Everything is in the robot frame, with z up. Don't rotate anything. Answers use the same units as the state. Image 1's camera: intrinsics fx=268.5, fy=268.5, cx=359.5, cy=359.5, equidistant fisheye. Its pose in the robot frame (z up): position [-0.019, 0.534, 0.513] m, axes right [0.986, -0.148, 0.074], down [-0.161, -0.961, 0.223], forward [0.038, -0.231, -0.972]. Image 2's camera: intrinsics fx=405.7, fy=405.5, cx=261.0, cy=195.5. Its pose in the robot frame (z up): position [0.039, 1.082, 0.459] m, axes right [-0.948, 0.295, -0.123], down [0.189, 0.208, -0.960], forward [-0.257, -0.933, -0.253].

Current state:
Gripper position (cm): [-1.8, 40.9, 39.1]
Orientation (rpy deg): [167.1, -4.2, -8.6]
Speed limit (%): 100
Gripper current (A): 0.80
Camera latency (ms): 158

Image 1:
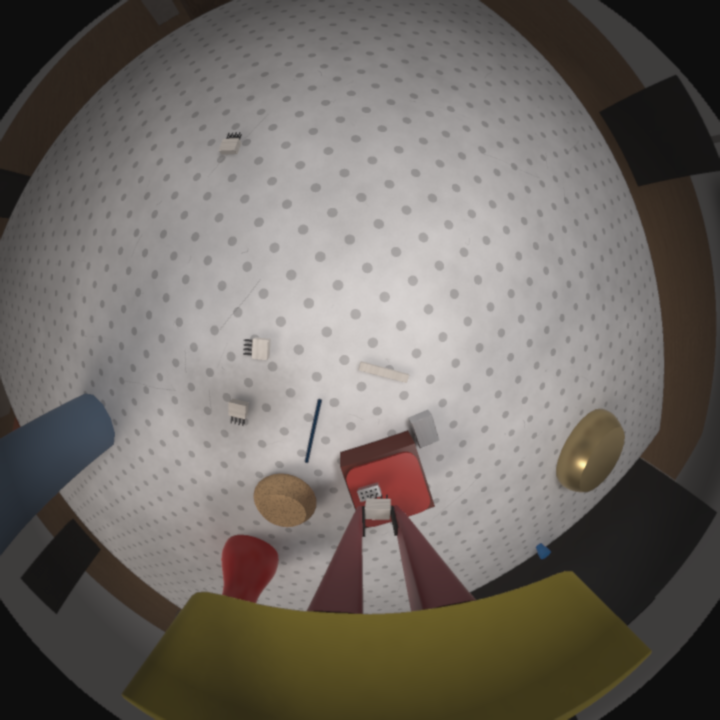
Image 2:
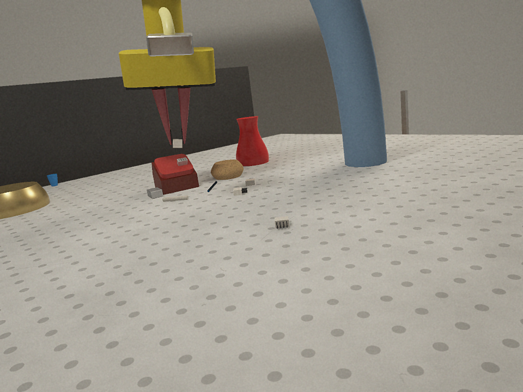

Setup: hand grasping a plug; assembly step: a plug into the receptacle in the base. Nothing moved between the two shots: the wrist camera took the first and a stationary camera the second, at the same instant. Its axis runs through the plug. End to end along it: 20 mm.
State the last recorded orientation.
[167.1, -4.2, -8.6]
